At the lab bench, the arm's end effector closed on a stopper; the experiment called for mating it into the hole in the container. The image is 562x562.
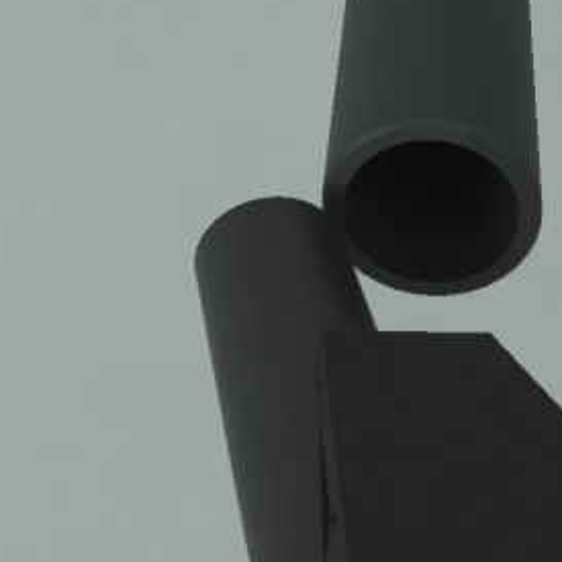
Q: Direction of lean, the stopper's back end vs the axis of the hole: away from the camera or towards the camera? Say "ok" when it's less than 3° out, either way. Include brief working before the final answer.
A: If it were straight, the stopper would be seen about 38° from end-on
It's seen about 40° from end-on
Its back end leans 40 - 38 = 2° away from the camera, so its leading end points towards the camera
=> ok

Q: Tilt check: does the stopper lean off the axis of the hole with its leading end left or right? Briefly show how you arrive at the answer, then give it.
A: Leading end at (268, 257)
10 mm back along its center line: (297, 357)
If it were straight, that would be at (253, 353)
The difference has a component of 43.8 px right
At about 16.01 px/mm, that's 43.8 / 16.01 = 2.7 mm
Its back end leans asin(2.7 / 10) = 16° that way, so its leading end points left
=> left

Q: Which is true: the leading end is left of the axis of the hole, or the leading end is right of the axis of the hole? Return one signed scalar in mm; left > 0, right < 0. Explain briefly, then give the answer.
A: Leading end at (268, 257), hole at (430, 212)
Gap along the axis ≈ 2.6 mm
Pushed straight in, it lands at (272, 234)
Its miss has a component of 155.0 px left
Scale that way ≈ 14.87 px/mm
Offset = 155.0 / 14.87 = 10.4 mm
=> 10.4

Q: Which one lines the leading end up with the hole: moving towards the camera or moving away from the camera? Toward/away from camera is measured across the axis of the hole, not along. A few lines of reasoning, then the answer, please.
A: Leading end at (268, 257), hole at (430, 212)
Gap along the axis ≈ 2.6 mm
Pushed straight in, it lands at (272, 234)
Its miss has a component of 40.4 px away from the camera
Scale that way ≈ 11.94 px/mm
Offset = 40.4 / 11.94 = 3.4 mm
=> towards
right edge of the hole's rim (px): (518, 223)
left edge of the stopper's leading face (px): (194, 261)
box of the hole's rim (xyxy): [343, 140, 518, 282]
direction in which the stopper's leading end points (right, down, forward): [-0.08, -0.48, 0.87]
